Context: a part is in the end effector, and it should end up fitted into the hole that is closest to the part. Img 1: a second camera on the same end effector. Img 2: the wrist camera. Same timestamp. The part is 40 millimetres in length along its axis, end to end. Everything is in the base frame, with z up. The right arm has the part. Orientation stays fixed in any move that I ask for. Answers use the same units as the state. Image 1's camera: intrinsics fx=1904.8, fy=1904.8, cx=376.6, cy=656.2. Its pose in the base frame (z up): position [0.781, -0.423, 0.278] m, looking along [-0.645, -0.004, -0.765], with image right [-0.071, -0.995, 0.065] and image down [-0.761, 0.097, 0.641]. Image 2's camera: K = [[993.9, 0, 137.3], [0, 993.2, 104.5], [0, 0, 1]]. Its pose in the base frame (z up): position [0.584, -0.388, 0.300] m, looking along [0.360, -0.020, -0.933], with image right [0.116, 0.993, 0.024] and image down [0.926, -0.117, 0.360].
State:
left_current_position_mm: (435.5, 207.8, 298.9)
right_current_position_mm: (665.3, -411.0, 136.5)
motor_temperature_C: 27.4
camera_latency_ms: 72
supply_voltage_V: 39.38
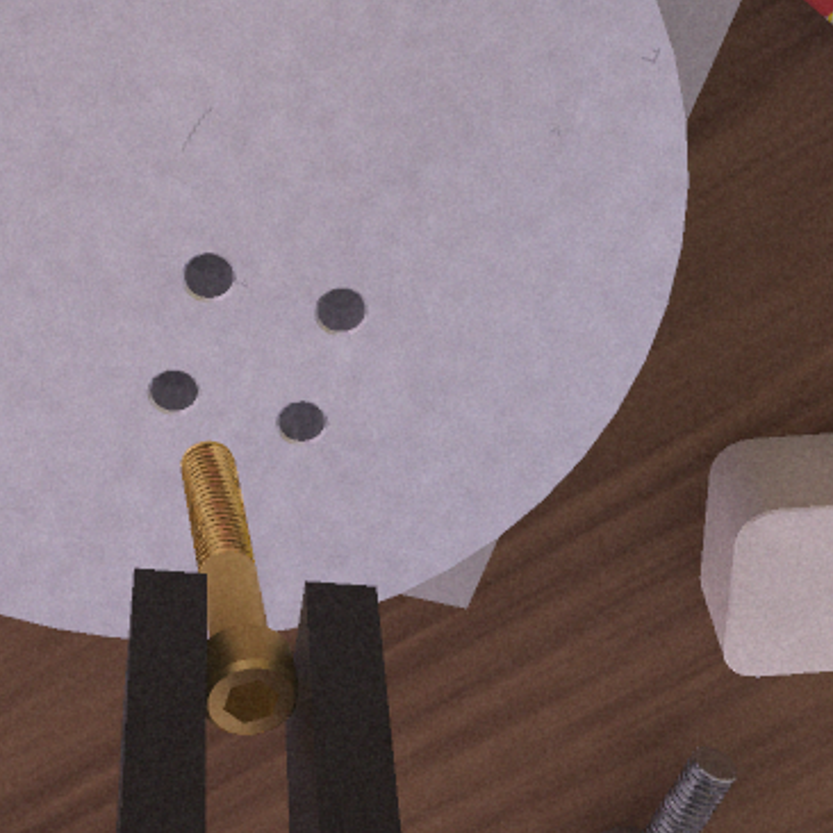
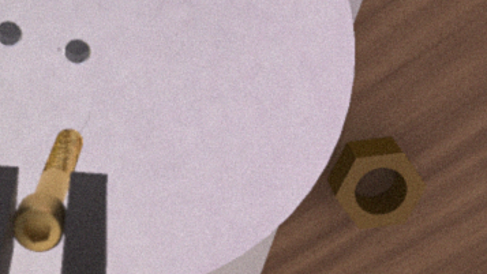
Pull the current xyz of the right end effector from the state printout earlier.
(665.3, -411.0, 136.5)
